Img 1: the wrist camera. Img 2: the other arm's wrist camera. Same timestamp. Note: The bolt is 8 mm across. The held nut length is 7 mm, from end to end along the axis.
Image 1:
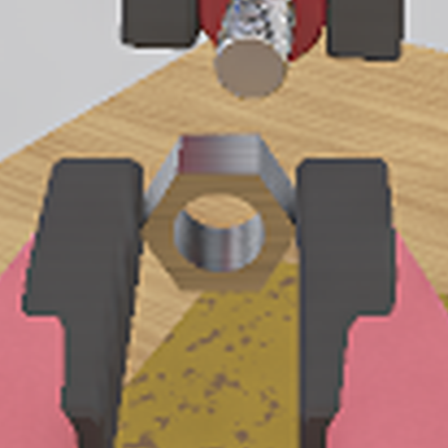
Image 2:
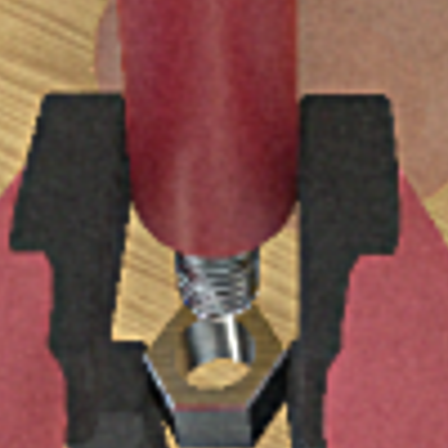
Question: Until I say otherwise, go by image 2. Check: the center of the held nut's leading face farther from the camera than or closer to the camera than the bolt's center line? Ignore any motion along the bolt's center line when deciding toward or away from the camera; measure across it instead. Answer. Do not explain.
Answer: Farther
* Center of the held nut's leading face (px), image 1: (221, 190)
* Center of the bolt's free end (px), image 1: (250, 68)
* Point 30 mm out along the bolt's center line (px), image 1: (214, 246)
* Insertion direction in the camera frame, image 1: [0.09, -0.36, 0.93]
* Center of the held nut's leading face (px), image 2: (214, 352)
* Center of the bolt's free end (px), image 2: (218, 286)
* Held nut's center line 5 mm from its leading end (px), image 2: (219, 382)
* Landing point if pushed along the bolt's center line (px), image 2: (209, 249)
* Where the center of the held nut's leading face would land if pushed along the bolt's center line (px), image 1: (239, 103)

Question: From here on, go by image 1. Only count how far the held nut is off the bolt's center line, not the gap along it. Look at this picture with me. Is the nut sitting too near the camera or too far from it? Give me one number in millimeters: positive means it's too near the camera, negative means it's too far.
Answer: -4.4 mm
